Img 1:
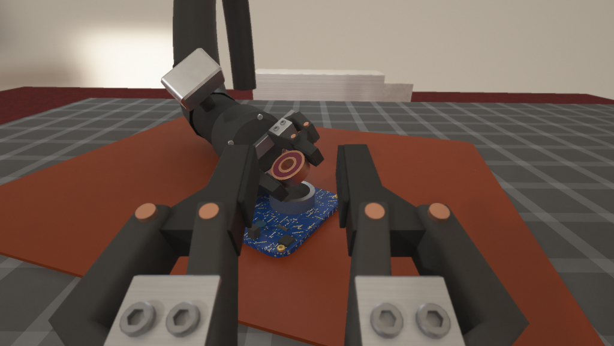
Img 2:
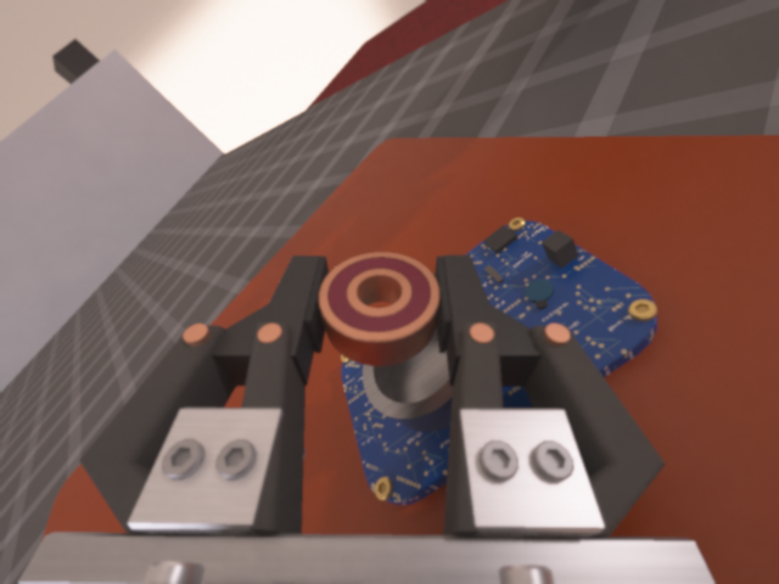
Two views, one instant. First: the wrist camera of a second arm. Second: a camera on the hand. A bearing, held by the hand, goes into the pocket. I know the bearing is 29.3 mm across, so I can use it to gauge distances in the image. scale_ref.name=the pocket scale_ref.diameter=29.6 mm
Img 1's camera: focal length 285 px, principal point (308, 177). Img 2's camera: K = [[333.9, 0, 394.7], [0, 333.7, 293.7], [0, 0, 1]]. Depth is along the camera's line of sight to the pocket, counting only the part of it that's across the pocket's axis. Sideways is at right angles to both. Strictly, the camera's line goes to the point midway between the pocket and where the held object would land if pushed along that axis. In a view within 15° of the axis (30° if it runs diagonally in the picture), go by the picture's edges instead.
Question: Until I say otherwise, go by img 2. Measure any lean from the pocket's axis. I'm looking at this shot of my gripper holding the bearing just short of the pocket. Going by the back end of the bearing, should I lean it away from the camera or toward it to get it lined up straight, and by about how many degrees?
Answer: Away from the camera, 21°
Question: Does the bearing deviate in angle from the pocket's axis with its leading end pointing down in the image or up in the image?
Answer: down
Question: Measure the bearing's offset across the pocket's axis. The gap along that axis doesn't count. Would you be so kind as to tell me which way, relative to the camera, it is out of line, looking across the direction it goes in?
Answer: Away from the camera
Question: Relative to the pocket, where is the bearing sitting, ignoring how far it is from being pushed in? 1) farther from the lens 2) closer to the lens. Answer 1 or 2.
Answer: 1
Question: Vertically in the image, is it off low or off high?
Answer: High
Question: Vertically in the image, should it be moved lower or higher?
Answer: Lower
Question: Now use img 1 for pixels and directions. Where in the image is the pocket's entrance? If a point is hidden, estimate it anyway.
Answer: (292, 190)
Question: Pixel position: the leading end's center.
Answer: (293, 172)
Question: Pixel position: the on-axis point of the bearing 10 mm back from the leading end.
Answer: (287, 164)
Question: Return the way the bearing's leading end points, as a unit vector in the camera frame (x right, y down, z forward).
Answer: [0.42, 0.60, 0.68]
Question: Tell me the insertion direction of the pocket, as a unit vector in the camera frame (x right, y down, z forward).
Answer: [-0.01, 0.89, 0.45]
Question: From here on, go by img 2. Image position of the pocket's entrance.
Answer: (414, 352)
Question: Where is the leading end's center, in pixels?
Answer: (381, 317)
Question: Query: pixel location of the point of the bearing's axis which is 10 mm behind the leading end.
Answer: (379, 291)
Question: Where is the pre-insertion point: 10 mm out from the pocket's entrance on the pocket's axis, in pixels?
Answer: (395, 336)
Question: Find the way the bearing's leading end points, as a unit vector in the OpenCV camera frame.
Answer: [0.01, 0.68, 0.73]
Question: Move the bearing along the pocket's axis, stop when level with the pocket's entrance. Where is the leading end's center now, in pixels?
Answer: (413, 346)
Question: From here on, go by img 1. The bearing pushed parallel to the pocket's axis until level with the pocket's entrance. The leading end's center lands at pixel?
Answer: (293, 191)
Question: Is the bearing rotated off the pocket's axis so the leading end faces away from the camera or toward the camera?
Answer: away
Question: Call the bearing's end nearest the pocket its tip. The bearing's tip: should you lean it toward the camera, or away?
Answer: toward
